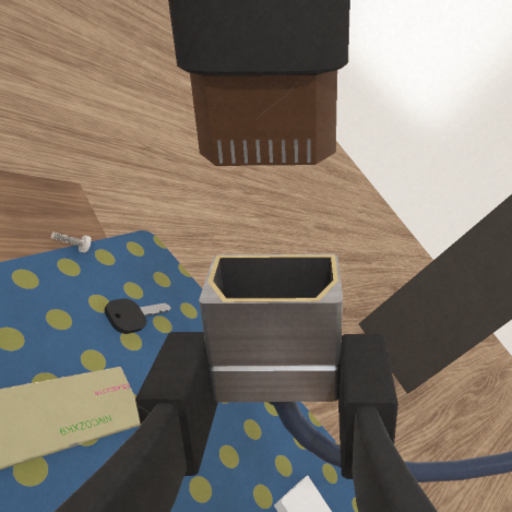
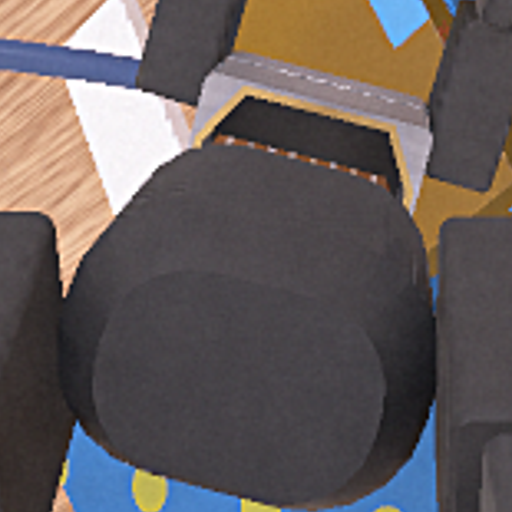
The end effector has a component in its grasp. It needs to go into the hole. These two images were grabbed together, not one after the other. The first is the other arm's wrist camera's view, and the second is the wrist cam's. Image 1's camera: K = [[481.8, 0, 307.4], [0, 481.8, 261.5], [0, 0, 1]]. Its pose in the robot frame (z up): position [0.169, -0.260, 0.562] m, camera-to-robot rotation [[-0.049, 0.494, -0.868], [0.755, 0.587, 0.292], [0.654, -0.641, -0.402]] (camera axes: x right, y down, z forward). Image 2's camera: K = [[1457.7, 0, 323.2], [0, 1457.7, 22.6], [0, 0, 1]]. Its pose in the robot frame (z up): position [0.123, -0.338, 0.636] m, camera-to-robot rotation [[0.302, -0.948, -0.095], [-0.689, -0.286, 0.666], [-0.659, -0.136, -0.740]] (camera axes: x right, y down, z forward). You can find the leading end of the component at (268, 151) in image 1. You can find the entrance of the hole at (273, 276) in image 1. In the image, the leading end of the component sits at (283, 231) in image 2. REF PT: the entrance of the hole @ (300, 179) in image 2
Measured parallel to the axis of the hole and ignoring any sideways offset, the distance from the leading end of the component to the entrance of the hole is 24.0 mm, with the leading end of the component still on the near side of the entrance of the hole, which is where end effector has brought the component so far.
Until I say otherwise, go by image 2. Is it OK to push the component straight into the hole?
Yes. It's lined up and straight, so push it straight in.
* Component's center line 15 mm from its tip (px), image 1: (263, 53)
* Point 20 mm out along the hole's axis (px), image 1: (268, 175)
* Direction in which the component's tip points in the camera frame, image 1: [0.01, 0.87, 0.50]
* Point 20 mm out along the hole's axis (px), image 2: (287, 220)
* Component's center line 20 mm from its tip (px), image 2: (266, 290)
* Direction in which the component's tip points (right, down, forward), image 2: [0.04, -0.09, 1.00]
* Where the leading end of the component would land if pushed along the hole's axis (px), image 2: (299, 180)
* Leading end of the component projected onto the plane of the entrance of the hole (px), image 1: (274, 276)
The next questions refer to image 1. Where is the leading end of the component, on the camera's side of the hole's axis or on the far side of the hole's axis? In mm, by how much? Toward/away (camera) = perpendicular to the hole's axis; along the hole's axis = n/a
0.2 mm to the far side
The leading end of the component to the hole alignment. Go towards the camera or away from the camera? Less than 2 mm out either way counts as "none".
none
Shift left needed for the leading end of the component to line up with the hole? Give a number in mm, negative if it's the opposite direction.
+0.1
